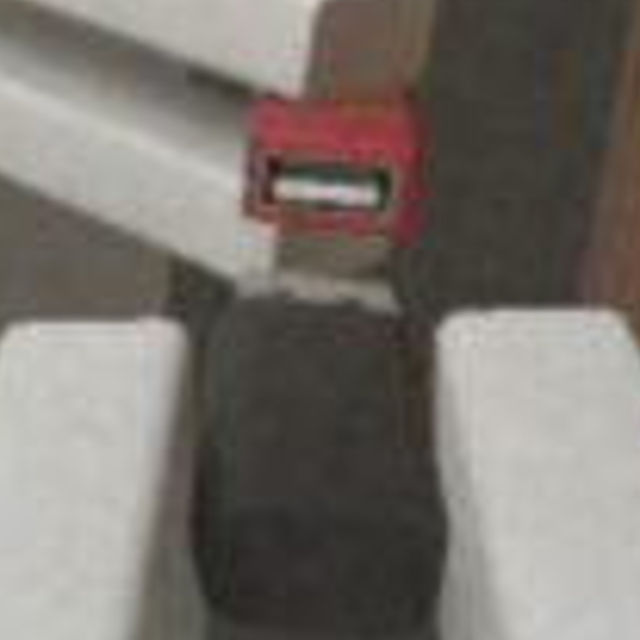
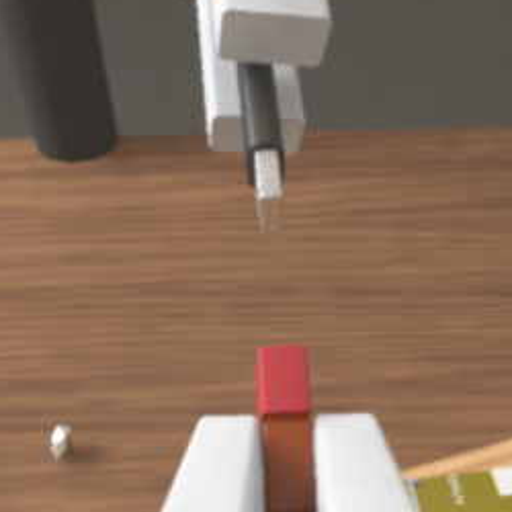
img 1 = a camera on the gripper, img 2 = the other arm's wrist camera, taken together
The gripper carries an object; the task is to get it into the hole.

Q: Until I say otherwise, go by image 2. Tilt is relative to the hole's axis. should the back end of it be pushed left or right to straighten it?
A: right

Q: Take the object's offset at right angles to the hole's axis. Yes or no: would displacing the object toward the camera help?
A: No
